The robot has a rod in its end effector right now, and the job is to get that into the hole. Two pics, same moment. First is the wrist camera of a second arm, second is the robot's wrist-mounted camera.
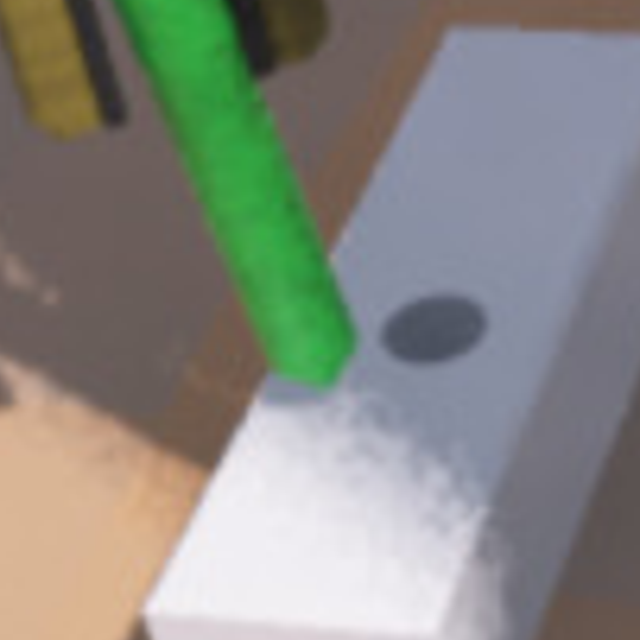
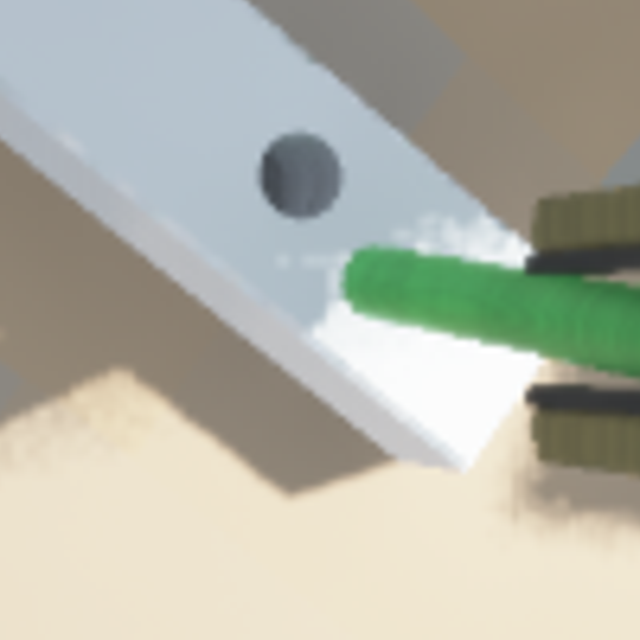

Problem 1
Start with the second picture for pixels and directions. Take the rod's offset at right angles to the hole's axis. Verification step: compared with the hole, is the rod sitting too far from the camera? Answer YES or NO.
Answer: YES

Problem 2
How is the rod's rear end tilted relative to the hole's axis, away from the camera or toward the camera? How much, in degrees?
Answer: away, 5°

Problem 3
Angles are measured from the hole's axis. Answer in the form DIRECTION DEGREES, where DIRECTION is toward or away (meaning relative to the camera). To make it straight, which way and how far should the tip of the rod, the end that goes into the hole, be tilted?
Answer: away 5

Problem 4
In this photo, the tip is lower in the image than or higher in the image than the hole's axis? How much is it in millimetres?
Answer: lower, 9.8 mm

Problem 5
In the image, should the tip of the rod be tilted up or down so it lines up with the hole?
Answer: down

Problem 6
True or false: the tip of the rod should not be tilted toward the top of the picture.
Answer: True
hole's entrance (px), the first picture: (434,329)
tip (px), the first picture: (327,381)
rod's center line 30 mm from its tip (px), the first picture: (206,90)
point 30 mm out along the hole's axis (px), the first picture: (356,1)
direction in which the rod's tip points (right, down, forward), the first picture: [0.14, 0.68, 0.72]
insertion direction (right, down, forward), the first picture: [0.09, 0.78, 0.62]
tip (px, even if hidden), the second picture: (353,278)
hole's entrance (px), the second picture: (300,175)
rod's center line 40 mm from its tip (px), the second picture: (604,325)
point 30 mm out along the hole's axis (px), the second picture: (434,147)
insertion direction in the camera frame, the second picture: [-0.41, 0.00, 0.91]
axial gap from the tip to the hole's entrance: 2.3 mm
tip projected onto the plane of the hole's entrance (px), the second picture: (344,278)
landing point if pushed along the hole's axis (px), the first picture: (334,404)
